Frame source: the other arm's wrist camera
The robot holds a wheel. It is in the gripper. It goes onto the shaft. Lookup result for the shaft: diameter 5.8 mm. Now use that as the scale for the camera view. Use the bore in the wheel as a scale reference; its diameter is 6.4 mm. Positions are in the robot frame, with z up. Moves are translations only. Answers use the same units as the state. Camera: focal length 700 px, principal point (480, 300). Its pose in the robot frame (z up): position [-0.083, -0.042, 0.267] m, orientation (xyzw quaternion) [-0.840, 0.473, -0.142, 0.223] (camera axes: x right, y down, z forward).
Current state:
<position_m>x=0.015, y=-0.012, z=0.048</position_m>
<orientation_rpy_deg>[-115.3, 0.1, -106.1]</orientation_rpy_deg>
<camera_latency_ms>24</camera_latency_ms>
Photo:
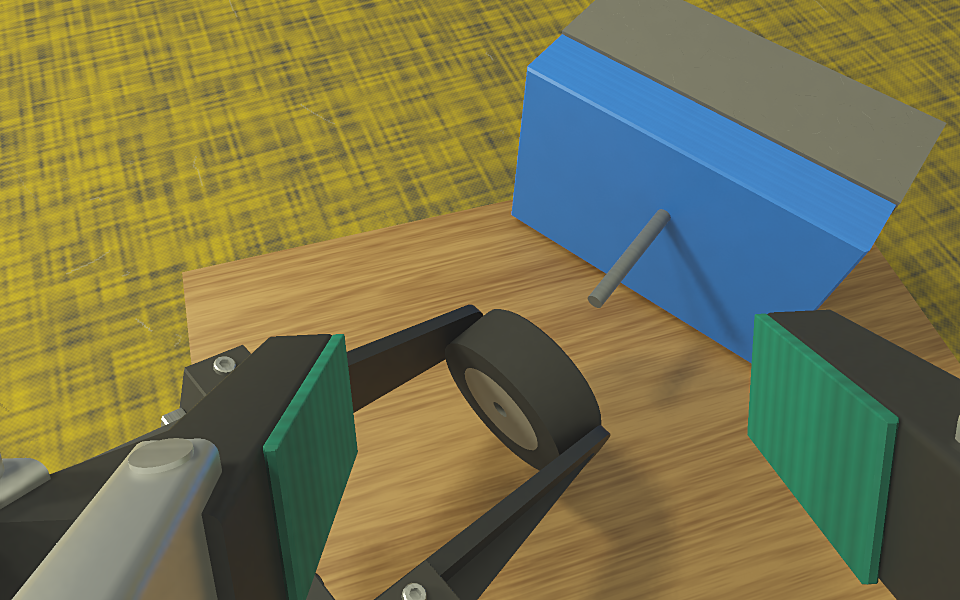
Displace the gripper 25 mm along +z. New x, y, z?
x=0.015, y=-0.012, z=0.073
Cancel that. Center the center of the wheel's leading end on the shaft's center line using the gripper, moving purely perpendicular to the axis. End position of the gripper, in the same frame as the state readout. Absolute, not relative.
x=0.015, y=-0.013, z=0.058
